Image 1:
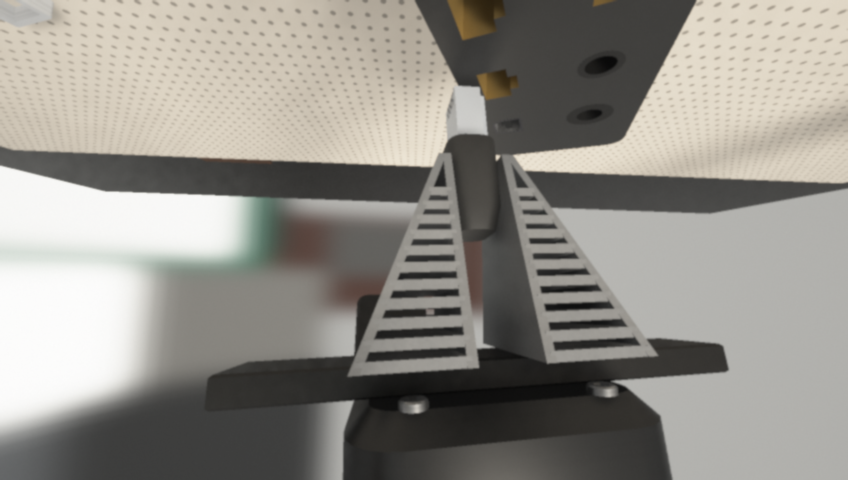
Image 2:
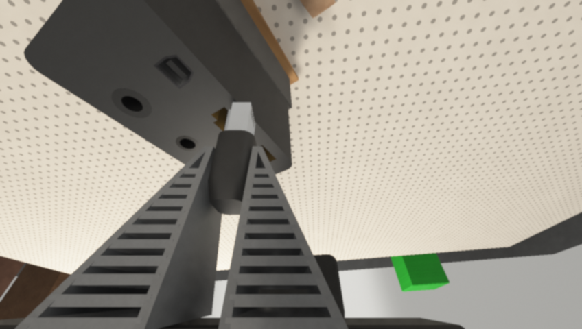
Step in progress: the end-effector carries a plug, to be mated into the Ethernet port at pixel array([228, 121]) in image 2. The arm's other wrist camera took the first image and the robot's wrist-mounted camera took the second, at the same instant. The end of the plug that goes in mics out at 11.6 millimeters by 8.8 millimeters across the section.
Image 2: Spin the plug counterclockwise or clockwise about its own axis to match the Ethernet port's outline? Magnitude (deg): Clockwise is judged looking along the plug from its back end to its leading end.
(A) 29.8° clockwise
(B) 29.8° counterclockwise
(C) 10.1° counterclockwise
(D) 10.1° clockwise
B

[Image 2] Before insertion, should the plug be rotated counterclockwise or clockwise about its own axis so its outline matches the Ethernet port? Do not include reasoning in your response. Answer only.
counterclockwise

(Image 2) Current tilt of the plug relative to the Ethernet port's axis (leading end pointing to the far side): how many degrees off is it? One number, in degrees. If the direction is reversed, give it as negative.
-8.6

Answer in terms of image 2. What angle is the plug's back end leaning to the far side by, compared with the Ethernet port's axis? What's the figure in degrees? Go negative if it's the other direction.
+8.6

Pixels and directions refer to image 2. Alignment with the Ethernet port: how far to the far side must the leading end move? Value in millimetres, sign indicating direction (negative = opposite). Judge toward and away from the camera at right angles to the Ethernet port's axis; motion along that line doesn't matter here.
+7.2

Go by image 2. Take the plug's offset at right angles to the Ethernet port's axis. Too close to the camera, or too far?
Too close.
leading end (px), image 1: (461, 100)
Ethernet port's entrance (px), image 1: (495, 85)
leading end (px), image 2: (244, 113)
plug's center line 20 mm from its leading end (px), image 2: (238, 156)
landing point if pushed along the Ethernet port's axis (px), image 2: (245, 110)
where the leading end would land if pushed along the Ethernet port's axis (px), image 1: (461, 93)

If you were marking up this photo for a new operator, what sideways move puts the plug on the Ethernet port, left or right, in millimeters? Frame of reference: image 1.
Right, 8.8 mm

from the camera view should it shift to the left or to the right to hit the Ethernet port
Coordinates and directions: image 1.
to the right
